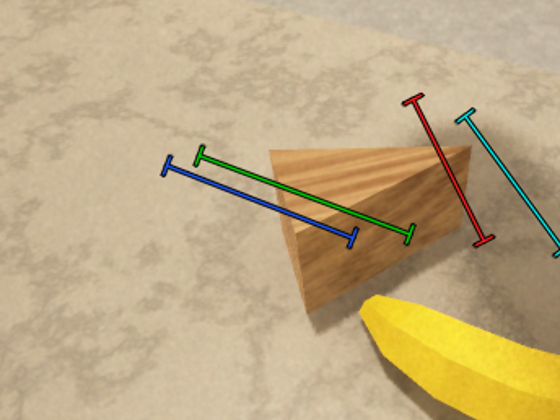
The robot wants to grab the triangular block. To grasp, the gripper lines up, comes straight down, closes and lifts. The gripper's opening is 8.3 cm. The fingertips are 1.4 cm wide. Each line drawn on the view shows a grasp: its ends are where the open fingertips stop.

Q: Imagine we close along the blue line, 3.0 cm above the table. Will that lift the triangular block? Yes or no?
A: No
